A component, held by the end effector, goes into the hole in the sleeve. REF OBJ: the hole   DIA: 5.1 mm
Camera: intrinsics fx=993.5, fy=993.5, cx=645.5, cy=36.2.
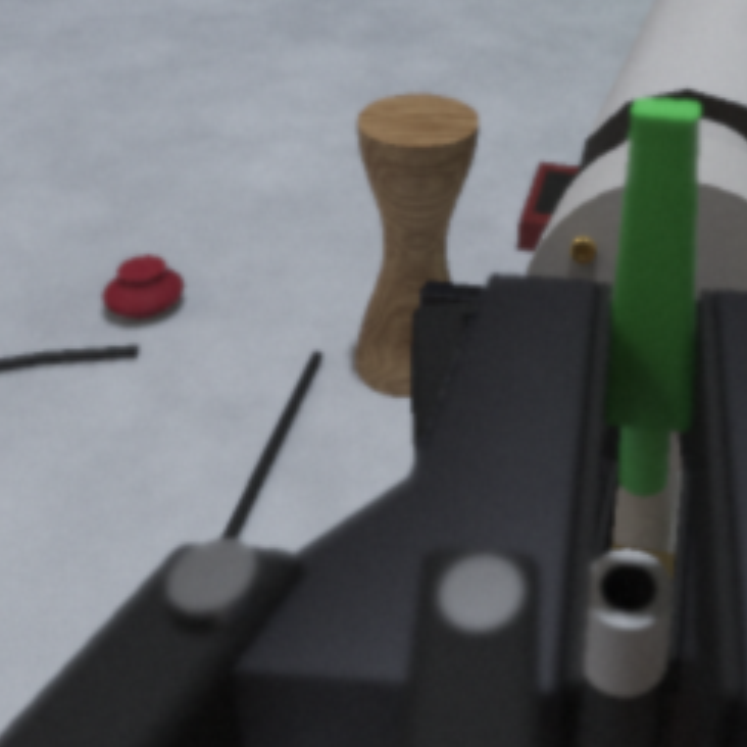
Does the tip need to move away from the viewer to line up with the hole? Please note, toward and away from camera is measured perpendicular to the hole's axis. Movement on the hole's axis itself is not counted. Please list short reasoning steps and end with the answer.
Tip at (643, 480), hole at (628, 587)
Gap along the axis ≈ 11.2 mm
Pushed straight in, it lands at (636, 573)
Its miss has a component of 14.5 px away from the viewer
Scale that way ≈ 9.14 px/mm
Offset = 14.5 / 9.14 = 1.6 mm
Final answer: no

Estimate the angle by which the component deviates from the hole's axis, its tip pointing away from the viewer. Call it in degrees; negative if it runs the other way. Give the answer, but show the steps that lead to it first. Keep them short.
Tip at (643, 480)
30 mm back along its center line: (662, 172)
If it were straight, that would be at (664, 187)
The difference has a component of 16.4 px away from the viewer
At about 5.85 px/mm, that's 16.4 / 5.85 = 2.8 mm
Its rear end leans asin(2.8 / 30) = 5° that way, so its tip points toward the viewer
Final answer: -5

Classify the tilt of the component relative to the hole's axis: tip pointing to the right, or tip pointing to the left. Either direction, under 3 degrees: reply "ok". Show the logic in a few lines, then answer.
Tip at (643, 480)
30 mm back along its center line: (662, 172)
If it were straight, that would be at (664, 187)
The difference has a component of 2.6 px to the left
At about 12.26 px/mm, that's 2.6 / 12.26 = 0.2 mm
Its rear end leans asin(0.2 / 30) = 0° that way
Final answer: ok

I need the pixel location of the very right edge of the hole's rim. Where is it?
(655, 589)

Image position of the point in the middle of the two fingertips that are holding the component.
(651, 338)
